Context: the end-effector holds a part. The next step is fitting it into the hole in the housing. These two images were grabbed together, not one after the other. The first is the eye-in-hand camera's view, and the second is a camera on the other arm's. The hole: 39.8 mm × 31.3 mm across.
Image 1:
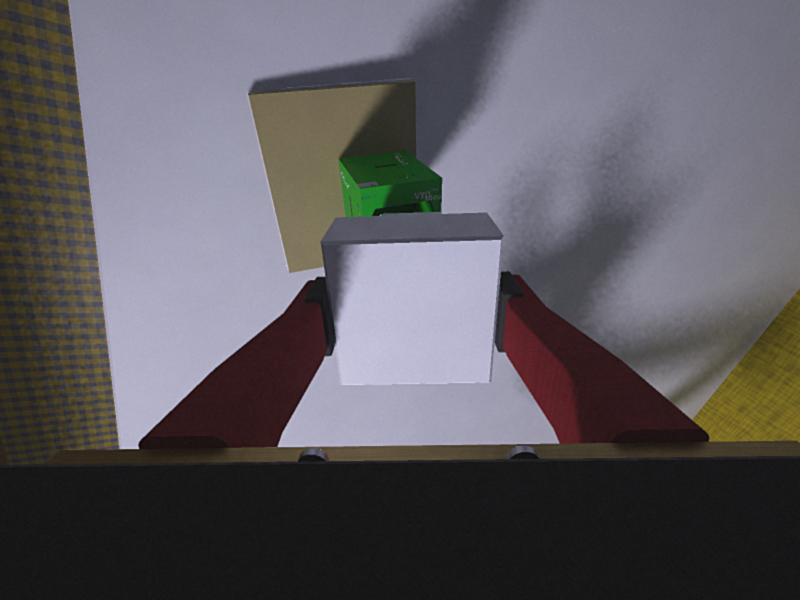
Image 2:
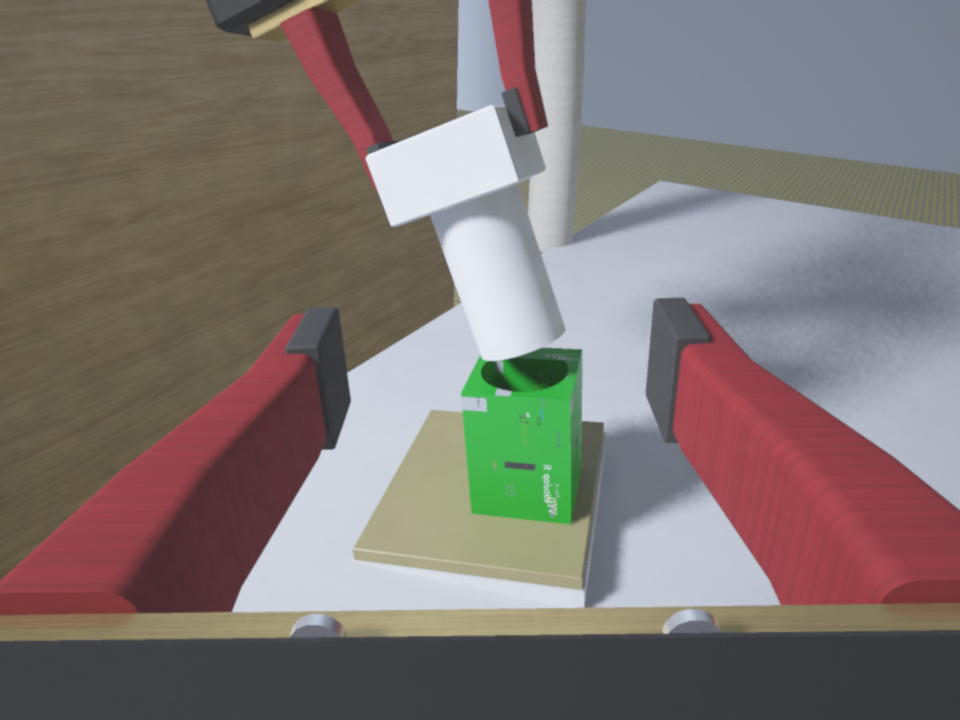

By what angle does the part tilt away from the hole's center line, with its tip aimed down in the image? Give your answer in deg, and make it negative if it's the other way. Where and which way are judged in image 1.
7
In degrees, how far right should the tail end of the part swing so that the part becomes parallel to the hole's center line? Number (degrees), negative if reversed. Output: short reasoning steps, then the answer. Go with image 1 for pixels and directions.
Tip at [411, 232]
50 mm back along its center line: [412, 266]
If it were straight, that would be at [447, 276]
The difference has a component of 33.6 px left
At about 2.13 px/mm, that's 33.6 / 2.13 = 15.8 mm
Its tail end leans asin(15.8 / 50) = 18° that way, so its tip points right
Final answer: 18
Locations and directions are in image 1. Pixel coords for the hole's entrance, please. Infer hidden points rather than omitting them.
[403, 223]
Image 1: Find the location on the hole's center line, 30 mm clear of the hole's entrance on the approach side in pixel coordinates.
[421, 245]
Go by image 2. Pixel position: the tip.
[523, 342]
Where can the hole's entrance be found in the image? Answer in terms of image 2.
[524, 370]
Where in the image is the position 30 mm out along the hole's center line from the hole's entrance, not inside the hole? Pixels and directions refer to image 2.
[521, 309]
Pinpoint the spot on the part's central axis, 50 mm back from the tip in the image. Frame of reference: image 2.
[486, 235]
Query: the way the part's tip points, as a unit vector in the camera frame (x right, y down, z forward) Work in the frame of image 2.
[0.33, 0.92, 0.22]
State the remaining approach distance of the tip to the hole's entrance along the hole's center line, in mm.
13.9 mm
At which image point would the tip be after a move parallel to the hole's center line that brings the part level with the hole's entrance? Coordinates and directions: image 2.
[524, 370]
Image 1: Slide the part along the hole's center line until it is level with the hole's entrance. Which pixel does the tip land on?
[403, 223]
